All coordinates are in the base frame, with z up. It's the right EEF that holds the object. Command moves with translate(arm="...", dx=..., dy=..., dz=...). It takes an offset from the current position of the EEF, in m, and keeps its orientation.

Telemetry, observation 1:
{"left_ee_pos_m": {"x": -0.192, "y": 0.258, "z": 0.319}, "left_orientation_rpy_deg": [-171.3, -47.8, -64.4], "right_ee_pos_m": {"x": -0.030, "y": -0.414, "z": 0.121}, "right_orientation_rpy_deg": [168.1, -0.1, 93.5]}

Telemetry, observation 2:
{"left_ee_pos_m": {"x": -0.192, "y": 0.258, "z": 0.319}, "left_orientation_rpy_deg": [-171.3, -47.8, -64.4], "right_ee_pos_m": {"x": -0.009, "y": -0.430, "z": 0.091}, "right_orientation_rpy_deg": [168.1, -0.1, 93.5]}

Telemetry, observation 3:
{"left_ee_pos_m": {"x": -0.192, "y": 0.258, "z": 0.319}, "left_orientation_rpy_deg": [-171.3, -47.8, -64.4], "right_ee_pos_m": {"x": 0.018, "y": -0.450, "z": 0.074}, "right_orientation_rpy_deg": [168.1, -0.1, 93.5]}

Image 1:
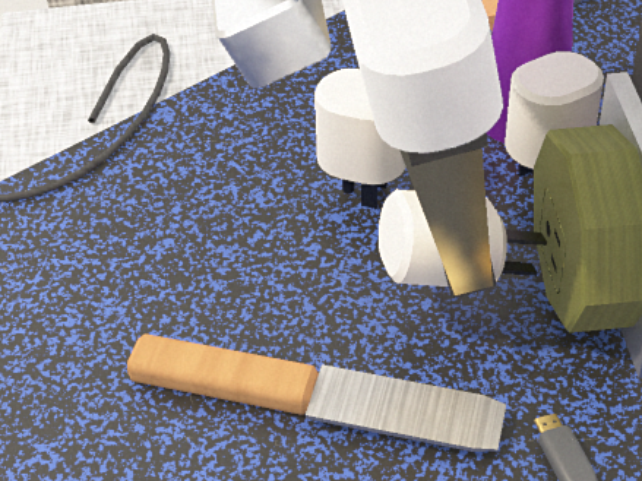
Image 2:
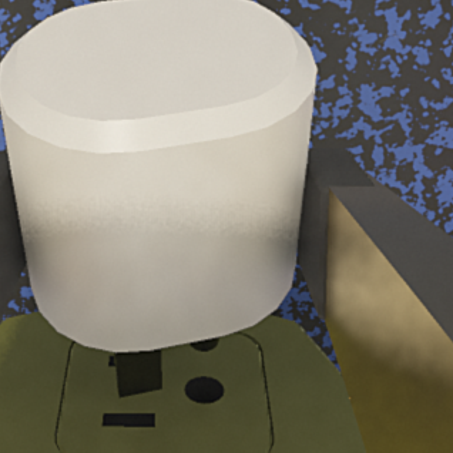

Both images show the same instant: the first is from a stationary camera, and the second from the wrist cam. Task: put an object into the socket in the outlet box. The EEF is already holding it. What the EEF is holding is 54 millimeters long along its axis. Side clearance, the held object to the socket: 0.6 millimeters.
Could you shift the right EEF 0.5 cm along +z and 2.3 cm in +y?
translate(arm="right", dx=0.000, dy=0.023, dz=0.005)
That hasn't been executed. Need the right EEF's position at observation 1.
{"x": -0.030, "y": -0.414, "z": 0.121}
